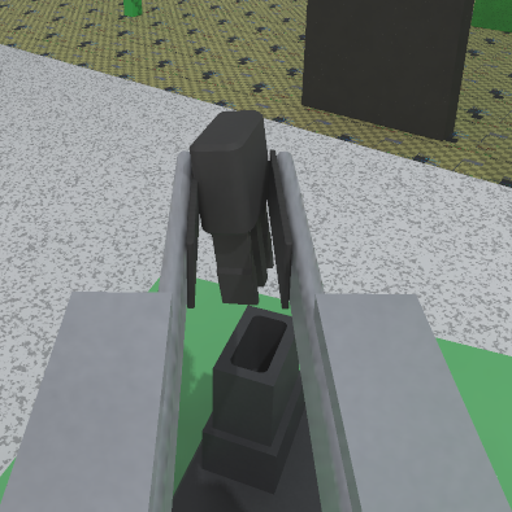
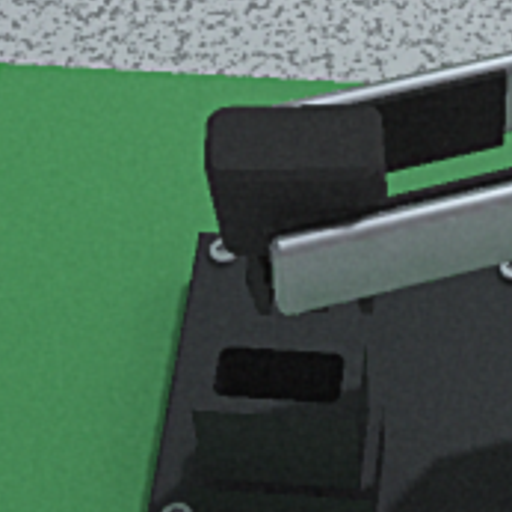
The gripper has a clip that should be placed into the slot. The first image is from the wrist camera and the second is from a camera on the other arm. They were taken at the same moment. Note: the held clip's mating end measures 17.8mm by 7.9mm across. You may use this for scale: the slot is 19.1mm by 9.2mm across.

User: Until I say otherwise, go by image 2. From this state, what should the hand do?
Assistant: Tilt the clip's tail end 2° right and 9° farther from the camera, pivoting on its bottom. Twist it 5° clockwise, as seen from its tail end. Move the clip 6.5 mm left and 2.2 mm farther from the camera. Then push it straight in.
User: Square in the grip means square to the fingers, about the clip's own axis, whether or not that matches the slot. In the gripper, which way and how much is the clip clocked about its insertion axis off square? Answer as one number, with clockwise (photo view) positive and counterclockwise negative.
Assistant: 17°
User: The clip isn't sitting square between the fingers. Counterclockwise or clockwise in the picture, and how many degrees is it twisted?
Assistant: Clockwise, 17°
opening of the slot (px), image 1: (259, 342)
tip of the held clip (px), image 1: (249, 283)
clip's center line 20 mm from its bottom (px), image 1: (237, 202)
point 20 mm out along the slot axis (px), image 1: (262, 274)
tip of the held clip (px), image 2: (316, 289)
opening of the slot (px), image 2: (279, 374)
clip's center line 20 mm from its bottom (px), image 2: (304, 213)
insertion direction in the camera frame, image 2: [0.02, 0.53, 0.84]
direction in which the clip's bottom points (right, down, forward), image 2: [0.04, 0.40, 0.92]
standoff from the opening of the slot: 22.0 mm
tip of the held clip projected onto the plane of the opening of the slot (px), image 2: (323, 382)
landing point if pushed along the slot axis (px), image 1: (247, 360)
